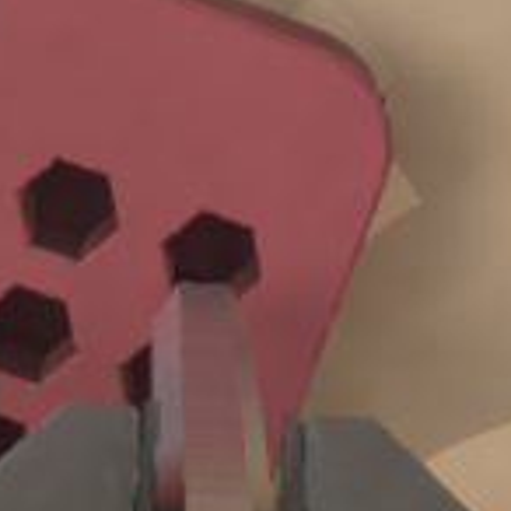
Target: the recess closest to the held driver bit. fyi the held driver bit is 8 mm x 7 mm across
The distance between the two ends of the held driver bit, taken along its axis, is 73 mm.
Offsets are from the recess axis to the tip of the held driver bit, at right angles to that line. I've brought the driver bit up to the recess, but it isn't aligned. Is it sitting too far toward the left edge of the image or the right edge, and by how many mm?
The left edge, 1 mm
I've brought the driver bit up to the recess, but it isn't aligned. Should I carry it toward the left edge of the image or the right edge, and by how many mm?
The right edge, 1 mm
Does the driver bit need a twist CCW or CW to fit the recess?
It needs a 17° twist CW.
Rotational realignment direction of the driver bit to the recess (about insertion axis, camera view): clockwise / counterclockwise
clockwise
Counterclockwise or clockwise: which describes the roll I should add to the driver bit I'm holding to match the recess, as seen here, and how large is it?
Clockwise, 17°.
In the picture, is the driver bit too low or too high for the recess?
It's too low in the picture.
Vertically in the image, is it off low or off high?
Low
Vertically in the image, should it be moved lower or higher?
Higher
